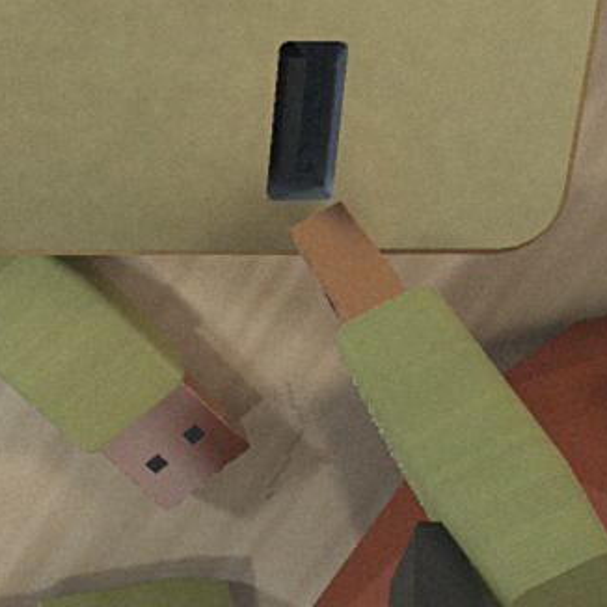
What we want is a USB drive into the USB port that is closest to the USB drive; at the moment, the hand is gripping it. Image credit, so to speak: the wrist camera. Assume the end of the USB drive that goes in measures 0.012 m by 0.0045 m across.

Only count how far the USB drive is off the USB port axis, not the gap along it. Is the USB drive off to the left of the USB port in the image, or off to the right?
It's off to the right.

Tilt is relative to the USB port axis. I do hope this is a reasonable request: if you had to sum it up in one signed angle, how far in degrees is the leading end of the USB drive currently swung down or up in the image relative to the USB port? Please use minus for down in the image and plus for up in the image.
+9.7°

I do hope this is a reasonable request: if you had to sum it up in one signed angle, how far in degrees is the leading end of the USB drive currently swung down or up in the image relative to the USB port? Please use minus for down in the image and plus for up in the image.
+9.7°

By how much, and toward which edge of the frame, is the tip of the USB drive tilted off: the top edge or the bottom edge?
9.7° toward the top edge

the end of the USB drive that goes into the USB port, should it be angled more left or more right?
right

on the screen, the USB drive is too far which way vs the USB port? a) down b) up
a

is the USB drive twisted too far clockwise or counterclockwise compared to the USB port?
counterclockwise
